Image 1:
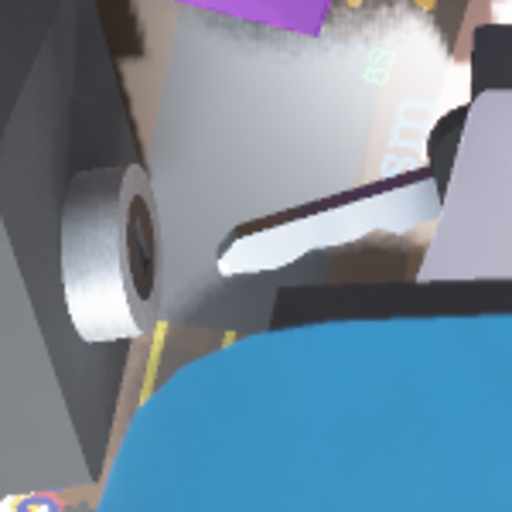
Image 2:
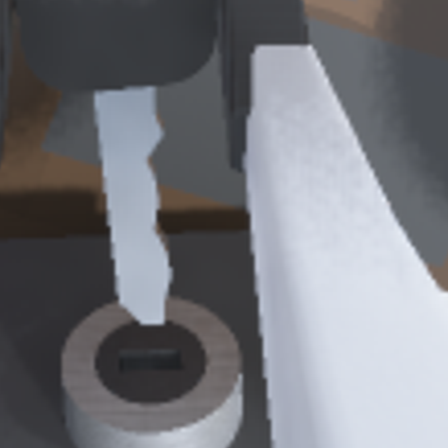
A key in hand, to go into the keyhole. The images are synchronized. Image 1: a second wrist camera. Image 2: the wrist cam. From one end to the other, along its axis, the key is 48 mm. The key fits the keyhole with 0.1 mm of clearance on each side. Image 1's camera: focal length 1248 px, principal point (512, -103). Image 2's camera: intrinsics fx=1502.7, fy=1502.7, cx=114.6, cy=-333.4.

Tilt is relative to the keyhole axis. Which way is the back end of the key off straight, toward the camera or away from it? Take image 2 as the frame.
Away from the camera, by 9.8°.

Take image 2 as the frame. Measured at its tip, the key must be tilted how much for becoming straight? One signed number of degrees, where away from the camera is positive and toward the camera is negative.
+9.8°

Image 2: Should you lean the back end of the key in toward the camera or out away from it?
toward

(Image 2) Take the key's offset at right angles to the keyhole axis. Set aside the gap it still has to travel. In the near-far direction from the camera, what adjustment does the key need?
Move it farther from the camera.

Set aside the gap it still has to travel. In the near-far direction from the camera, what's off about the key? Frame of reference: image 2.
It's too near the camera.

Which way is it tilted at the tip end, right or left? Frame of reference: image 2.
right
